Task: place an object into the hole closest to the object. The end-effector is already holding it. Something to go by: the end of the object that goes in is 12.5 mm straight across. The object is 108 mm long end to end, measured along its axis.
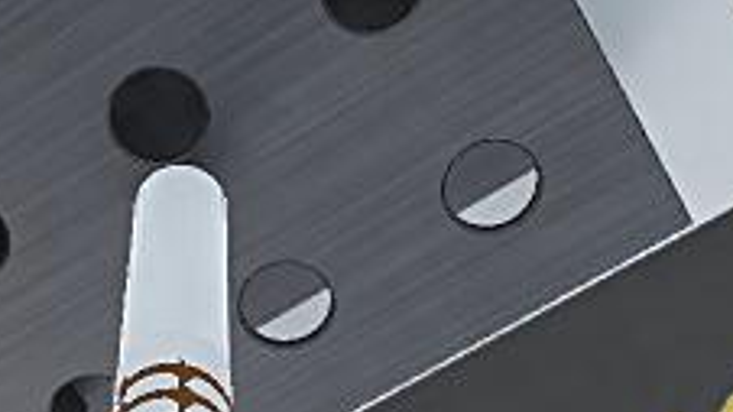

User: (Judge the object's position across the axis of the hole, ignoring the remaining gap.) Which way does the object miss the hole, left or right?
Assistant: right

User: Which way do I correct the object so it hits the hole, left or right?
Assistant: left

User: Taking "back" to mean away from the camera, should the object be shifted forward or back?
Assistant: forward

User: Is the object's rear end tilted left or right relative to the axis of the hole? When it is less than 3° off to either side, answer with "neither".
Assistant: neither
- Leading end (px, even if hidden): [180, 205]
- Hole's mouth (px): [158, 117]
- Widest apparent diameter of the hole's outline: 96 px
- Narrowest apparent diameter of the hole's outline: 92 px
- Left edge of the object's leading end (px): [140, 203]
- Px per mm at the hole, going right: 7.1
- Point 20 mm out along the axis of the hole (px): [154, 165]
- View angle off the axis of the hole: 18°
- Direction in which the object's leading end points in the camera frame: [0.00, -0.48, 0.88]
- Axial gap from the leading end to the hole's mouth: 8 mm
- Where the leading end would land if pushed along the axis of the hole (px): [181, 185]
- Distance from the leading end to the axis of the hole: 11 mm
